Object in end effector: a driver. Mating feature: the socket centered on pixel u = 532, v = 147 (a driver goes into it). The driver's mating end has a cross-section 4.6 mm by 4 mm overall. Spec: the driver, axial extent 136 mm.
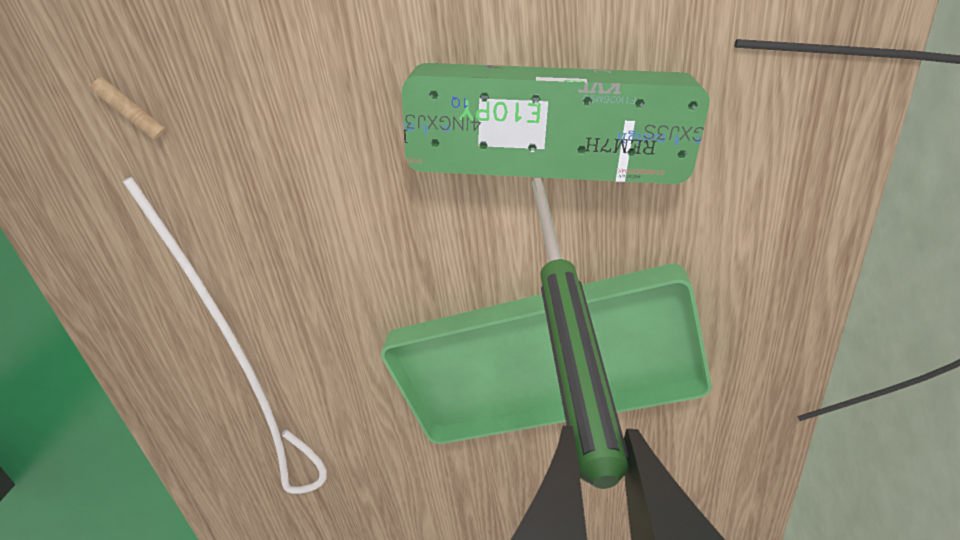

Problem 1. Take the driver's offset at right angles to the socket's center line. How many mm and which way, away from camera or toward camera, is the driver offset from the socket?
14.6 mm toward the camera.
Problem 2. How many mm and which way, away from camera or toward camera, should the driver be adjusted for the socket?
14.6 mm away from the camera.
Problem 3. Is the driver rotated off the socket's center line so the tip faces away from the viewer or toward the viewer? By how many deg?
toward, 7.5 degrees
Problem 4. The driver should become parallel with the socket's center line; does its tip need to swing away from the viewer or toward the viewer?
away
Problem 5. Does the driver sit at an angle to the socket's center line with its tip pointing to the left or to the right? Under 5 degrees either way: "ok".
left
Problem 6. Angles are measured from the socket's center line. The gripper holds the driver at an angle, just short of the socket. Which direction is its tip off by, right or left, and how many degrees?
Left, 6.8 degrees
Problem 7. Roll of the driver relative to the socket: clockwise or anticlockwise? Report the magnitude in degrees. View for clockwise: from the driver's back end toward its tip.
Unclear from this view: somewhere between 15.0 degrees clockwise and 15.0 degrees anticlockwise. A closer look or another angle would help.
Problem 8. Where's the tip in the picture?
(537,181)
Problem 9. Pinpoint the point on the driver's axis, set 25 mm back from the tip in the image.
(544,215)
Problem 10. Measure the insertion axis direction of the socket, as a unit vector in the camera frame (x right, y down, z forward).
[0.08, -0.54, 0.84]
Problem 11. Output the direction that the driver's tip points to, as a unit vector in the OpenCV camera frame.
[-0.04, -0.64, 0.77]
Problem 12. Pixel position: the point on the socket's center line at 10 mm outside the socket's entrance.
(532,154)
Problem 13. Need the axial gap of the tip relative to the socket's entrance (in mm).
78.5 mm
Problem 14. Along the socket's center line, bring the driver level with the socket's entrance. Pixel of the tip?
(536,121)
